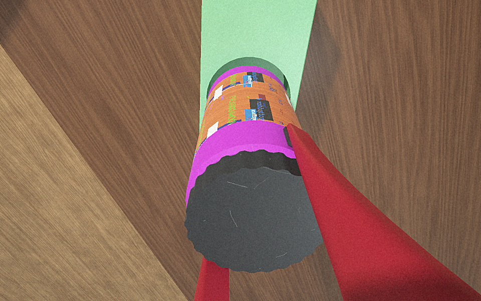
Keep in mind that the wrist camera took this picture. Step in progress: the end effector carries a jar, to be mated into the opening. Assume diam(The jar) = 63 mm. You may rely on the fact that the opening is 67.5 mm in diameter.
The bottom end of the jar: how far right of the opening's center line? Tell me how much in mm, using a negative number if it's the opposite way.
-1.1

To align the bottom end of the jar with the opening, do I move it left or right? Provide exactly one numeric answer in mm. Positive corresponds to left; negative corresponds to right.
-1.1

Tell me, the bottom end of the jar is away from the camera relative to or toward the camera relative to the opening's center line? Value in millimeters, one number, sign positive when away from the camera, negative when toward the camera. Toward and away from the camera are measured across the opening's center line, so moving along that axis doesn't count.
1.5

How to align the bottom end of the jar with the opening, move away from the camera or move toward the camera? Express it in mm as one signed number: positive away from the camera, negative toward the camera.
-1.5

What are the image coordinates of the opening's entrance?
(248, 99)

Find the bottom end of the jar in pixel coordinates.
(247, 105)

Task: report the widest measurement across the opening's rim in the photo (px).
84

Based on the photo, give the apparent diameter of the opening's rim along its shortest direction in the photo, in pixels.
79

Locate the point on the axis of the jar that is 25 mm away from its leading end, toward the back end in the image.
(248, 118)

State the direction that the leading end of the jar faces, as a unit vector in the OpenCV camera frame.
[-0.01, -0.52, 0.85]

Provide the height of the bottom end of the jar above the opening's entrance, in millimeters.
7.5

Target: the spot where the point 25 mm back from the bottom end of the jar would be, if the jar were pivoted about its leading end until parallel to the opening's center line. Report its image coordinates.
(248, 118)

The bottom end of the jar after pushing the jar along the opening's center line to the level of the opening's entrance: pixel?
(247, 101)

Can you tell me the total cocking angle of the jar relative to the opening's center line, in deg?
0
